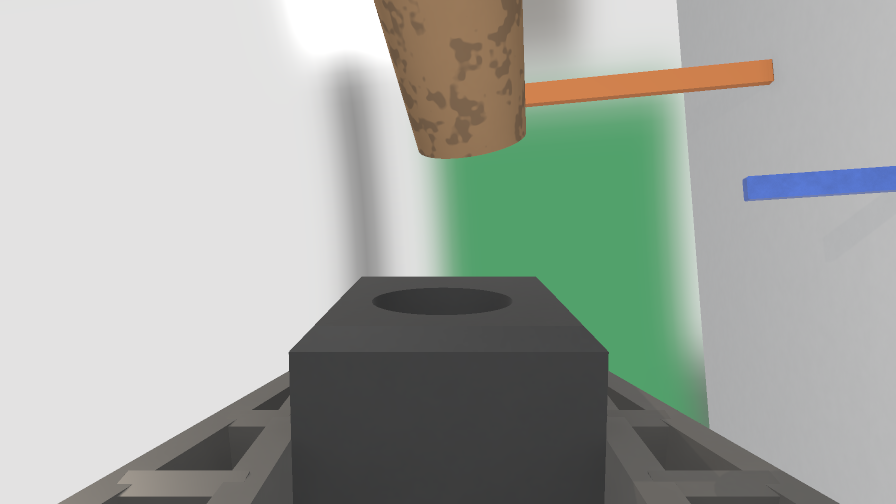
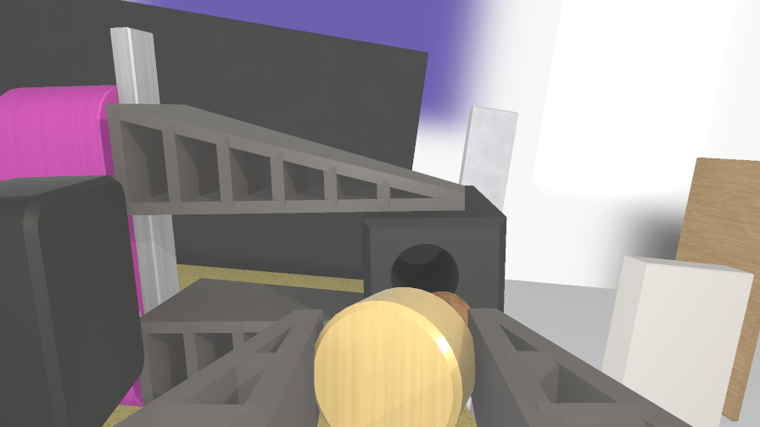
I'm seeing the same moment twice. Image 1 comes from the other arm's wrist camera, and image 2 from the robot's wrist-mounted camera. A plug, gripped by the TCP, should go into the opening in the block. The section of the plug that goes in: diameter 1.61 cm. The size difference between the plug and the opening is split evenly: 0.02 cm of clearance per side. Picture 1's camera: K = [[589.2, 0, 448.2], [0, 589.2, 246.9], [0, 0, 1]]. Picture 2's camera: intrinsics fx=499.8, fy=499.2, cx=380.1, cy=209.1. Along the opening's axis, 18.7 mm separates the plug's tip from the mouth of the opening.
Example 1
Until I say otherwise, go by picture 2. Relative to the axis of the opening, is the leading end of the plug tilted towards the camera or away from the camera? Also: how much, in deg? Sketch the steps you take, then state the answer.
Leading end at (443,322)
30 mm back along its center line: (395,368)
If it were straight, that would be at (464,408)
The difference has a component of 43.8 px towards the camera
At about 6.17 px/mm, that's 43.8 / 6.17 = 7.1 mm
Its tail end leans asin(7.1 / 30) = 14° that way, so its leading end points away from the camera
Answer: away, 14°

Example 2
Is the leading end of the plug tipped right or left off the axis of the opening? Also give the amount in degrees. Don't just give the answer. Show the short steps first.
Leading end at (443,322)
30 mm back along its center line: (395,368)
If it were straight, that would be at (464,408)
The difference has a component of 58.9 px left
At about 6.75 px/mm, that's 58.9 / 6.75 = 8.7 mm
Its tail end leans asin(8.7 / 30) = 17° that way, so its leading end points right
Answer: right, 17°

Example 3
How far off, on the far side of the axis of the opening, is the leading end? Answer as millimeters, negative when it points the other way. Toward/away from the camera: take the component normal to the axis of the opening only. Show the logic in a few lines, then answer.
Picture 2: leading end at (443,322), opening at (424,276)
Picture 1: leading end at (471,140), opening at (442,299)
Let g be the gap along the axis, d the offset away from picture 2's camera, and s the offset to the right in picture 2
s ≈ 1.9 mm
In picture 2 it looks 9.9 mm out along the axis: 0.33 g + 0.94 d - 0.02 s = 9.9
In picture 1 it looks 18.8 mm out along the axis: 0.98 g + 0.04 d + 0.19 s = 18.8
Solving: g = 18.7 mm, d = 4.0 mm
Answer: 4.0
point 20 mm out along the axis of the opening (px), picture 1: (442,126)
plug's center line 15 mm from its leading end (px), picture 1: (450,6)
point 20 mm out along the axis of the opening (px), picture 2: (431,309)
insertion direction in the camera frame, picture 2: [0.02, -0.20, 0.98]
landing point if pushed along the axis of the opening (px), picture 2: (435,290)
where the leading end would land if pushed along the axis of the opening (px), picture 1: (471,295)

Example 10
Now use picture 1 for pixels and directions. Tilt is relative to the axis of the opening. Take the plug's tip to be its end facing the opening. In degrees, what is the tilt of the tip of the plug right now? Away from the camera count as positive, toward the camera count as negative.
+20°

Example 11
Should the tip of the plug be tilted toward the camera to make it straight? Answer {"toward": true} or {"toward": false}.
{"toward": true}
